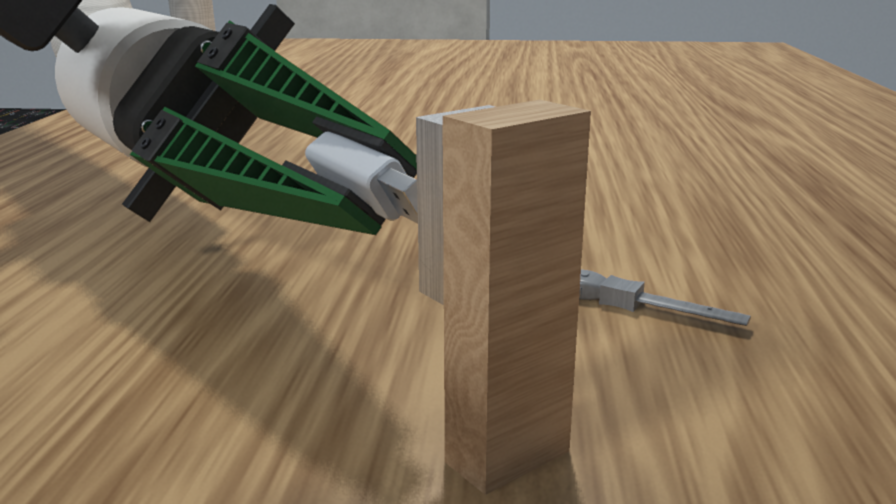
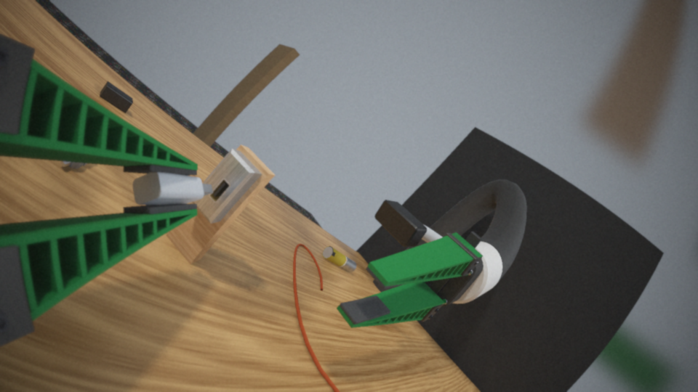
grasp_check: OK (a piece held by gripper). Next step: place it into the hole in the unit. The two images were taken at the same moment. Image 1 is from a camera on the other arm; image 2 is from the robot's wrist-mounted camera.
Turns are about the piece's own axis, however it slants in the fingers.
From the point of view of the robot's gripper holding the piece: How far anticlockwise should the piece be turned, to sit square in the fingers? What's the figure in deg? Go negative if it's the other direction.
-15

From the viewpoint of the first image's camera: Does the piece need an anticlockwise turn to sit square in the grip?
yes

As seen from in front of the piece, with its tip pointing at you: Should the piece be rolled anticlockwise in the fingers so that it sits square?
yes

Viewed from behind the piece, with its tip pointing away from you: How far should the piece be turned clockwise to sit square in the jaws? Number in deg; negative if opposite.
15
